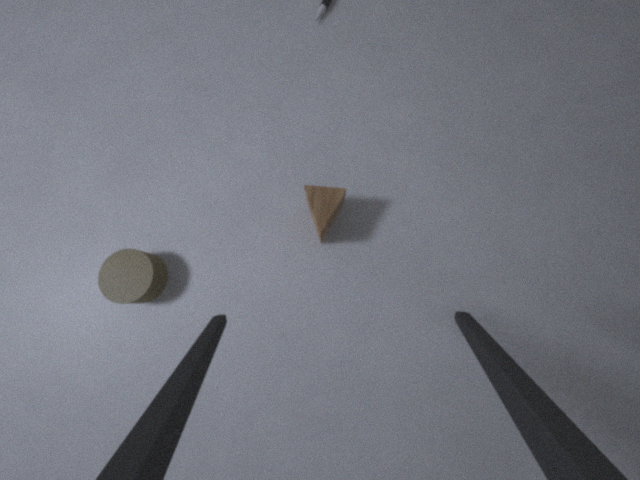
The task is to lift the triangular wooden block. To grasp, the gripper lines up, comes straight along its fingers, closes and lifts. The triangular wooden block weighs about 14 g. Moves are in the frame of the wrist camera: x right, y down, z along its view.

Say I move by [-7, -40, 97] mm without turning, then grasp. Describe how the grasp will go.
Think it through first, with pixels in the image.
Open fingertips: [258, 226] and [382, 224]
Their height above the table: 43 mm
Way in: clear.
Between the pads: nothing. They close 3 mm short of it.
Answer: The fingers miss it, and close on air.
